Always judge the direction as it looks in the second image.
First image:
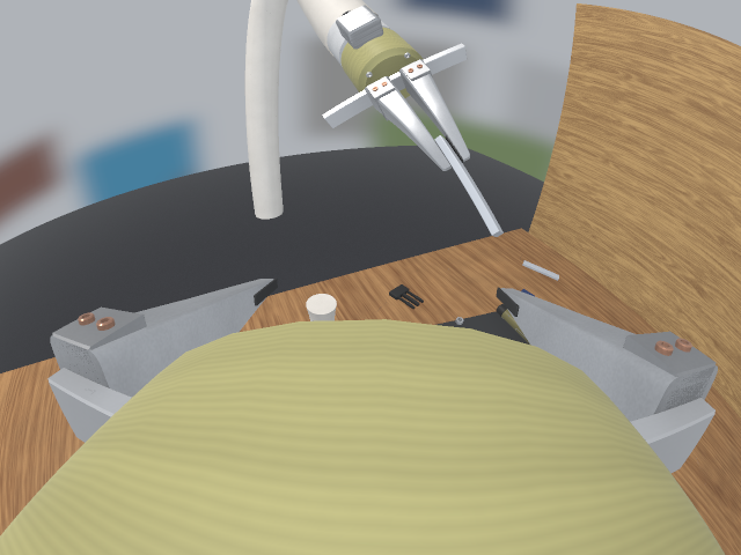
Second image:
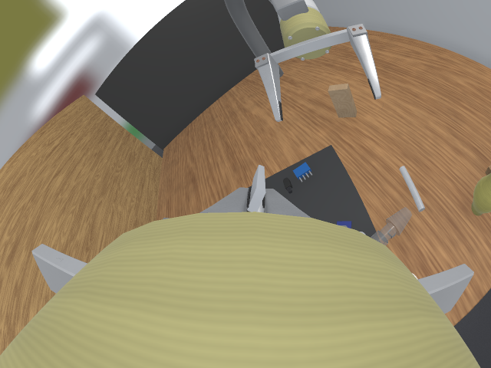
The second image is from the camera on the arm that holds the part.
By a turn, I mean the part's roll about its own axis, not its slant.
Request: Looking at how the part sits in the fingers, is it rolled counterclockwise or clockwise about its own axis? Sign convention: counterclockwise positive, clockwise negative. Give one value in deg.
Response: -20
